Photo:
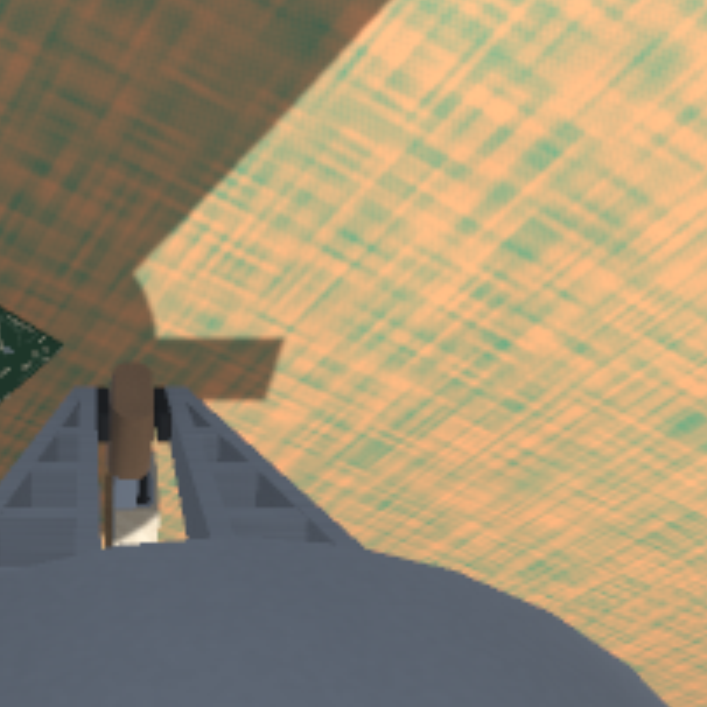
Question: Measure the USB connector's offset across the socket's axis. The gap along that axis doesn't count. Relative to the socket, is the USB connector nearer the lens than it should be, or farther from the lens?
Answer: Nearer

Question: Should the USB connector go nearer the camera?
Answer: No

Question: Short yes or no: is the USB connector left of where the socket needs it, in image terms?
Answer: Yes
